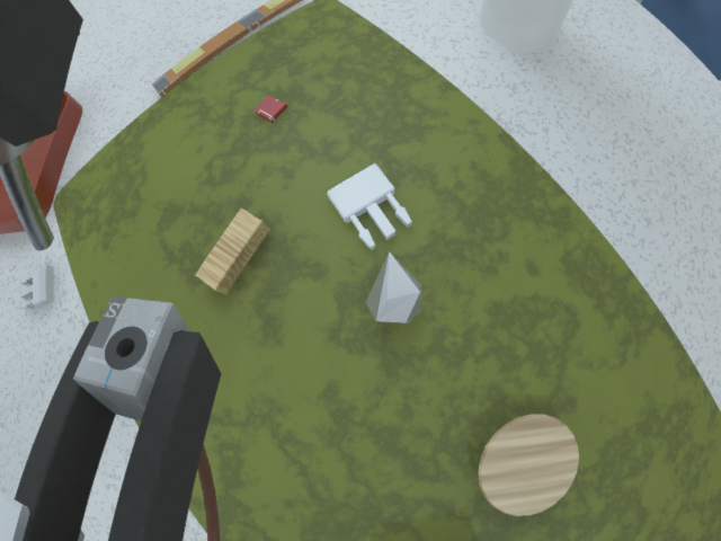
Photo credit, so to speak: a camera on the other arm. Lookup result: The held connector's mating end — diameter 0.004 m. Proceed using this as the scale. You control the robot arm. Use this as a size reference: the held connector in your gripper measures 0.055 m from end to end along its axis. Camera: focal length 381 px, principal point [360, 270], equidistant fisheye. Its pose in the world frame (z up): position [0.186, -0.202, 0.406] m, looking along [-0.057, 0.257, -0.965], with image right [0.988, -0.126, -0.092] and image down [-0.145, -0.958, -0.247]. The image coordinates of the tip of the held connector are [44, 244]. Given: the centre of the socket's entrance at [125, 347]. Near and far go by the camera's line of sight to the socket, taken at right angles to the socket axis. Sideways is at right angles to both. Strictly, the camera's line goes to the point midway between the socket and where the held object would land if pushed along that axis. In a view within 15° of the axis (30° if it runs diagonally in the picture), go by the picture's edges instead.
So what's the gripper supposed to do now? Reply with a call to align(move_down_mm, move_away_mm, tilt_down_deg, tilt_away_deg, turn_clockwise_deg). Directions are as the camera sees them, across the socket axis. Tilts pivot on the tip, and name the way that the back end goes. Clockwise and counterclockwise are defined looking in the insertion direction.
align(-0.5, -2.5, 6, 7, 0)

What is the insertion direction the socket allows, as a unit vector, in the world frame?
[-0.14, -0.45, -0.88]

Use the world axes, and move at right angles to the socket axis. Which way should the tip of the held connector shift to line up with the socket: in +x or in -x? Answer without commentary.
+x

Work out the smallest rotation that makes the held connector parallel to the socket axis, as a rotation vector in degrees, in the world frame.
[0, -8, 4]

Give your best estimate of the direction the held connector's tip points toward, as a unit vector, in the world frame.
[-0.29, -0.44, -0.85]

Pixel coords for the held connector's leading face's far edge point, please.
[42, 240]

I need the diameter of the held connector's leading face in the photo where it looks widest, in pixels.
16 px

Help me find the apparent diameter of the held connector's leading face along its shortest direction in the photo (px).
9 px

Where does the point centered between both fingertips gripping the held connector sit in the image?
[1, 105]

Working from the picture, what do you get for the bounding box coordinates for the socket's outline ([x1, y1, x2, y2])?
[116, 338, 134, 357]

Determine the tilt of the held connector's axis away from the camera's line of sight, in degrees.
56°

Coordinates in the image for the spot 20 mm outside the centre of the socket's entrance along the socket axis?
[75, 284]

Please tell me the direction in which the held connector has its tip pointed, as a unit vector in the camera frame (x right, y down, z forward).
[-0.15, 0.68, 0.72]

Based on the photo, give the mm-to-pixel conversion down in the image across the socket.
4.6

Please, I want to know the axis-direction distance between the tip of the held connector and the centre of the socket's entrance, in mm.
28.7 mm

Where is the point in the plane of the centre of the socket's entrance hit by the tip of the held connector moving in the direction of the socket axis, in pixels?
[118, 342]

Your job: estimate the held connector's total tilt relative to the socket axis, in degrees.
9°
